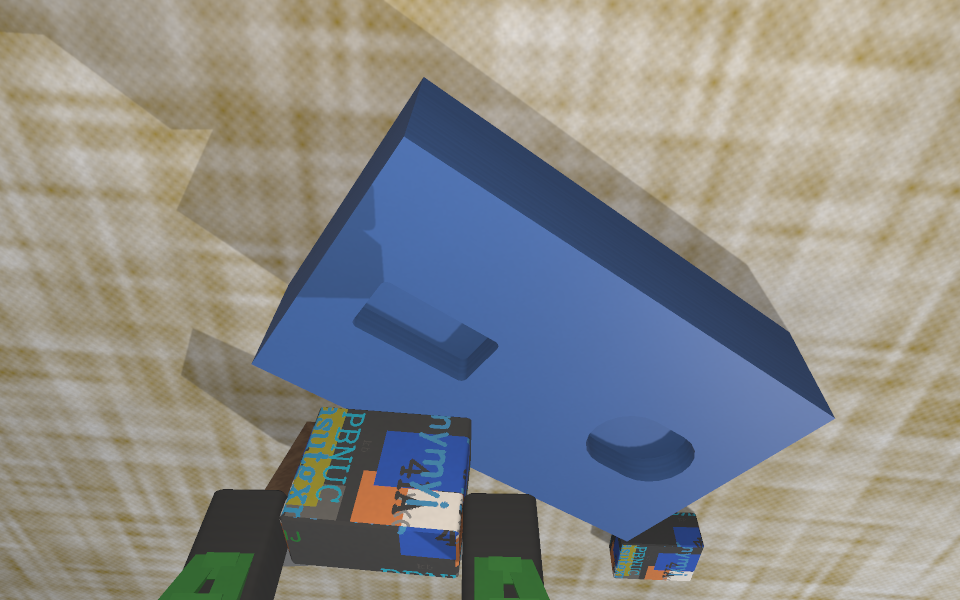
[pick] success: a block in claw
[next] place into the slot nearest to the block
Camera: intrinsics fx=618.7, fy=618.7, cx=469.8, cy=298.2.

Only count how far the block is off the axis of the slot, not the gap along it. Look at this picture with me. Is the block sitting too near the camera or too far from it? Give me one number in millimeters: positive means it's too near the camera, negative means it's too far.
-3.4 mm
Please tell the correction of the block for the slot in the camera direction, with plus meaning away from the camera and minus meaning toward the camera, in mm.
-3.4 mm
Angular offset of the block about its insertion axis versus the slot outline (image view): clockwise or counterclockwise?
counterclockwise
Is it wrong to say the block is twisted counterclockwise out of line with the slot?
No
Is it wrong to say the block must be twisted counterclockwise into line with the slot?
Yes
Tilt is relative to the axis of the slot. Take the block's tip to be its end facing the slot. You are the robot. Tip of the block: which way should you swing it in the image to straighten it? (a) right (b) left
b
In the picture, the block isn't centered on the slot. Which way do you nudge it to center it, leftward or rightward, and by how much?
Rightward, 1.9 mm
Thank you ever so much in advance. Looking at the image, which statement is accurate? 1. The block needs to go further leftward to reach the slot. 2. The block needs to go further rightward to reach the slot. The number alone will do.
2
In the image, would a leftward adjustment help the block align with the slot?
No
